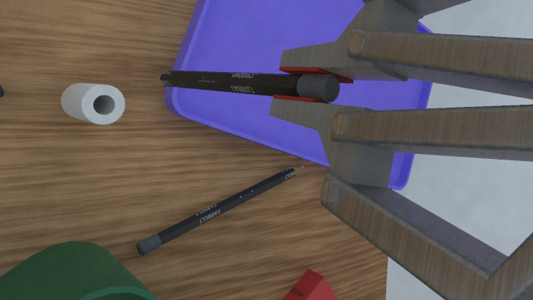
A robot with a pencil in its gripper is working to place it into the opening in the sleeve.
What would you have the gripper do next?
Shift the pencil 1.37 cm toward the bottom of the picture and 1.99 cm to the near side. Then push it straight in.
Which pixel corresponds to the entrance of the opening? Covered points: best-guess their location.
(104, 104)
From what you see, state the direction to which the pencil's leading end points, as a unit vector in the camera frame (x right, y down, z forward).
[-0.69, -0.07, 0.72]
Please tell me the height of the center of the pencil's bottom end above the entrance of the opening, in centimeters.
0.33
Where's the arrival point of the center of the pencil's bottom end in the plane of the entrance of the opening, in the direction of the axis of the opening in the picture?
(156, 77)
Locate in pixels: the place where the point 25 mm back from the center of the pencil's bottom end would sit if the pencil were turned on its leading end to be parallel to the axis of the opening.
(183, 78)
